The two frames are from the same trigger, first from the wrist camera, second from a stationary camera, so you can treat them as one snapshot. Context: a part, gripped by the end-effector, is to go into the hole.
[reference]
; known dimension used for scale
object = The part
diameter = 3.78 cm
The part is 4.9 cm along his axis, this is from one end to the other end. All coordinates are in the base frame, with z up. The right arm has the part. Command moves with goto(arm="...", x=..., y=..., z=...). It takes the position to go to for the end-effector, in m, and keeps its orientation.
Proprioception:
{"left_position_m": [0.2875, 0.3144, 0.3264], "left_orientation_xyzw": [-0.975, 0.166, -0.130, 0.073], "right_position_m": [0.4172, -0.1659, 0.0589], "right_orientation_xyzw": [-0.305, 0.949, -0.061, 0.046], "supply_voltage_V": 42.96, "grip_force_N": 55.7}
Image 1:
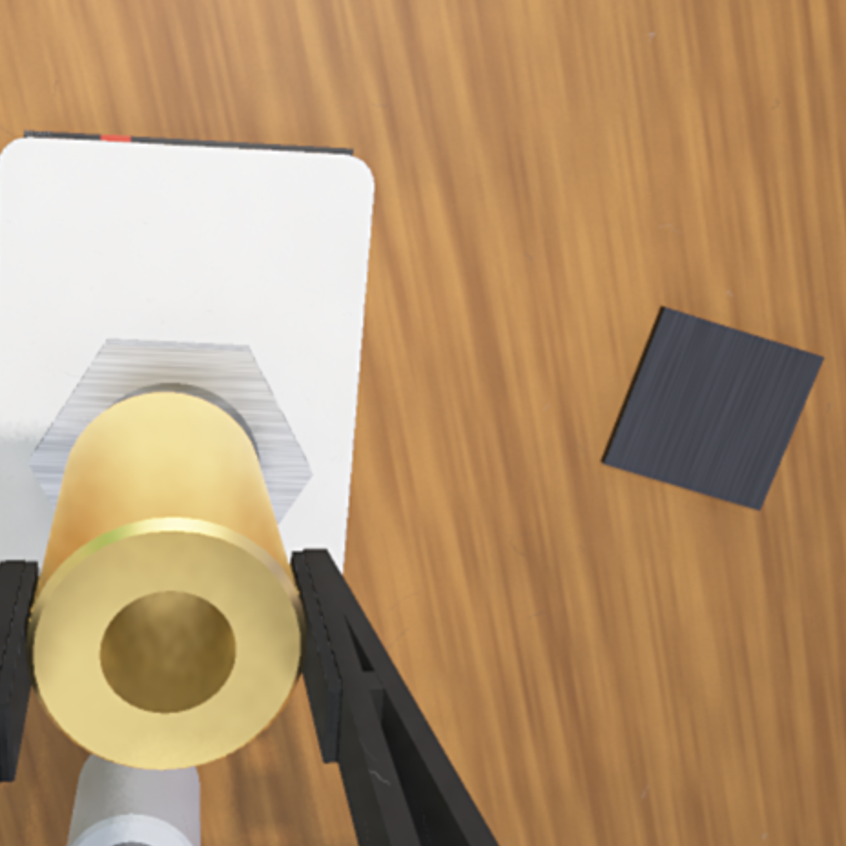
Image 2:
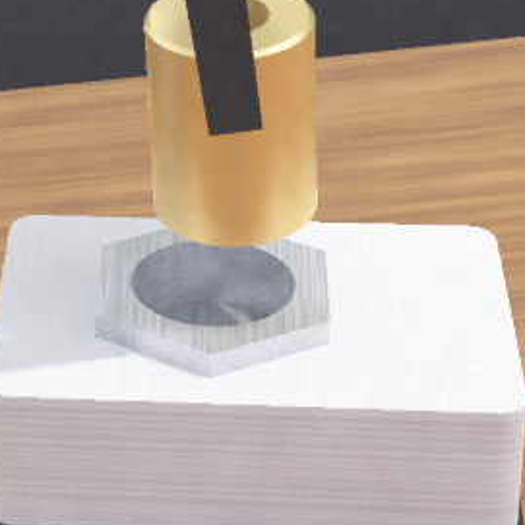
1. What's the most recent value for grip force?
55.7 N
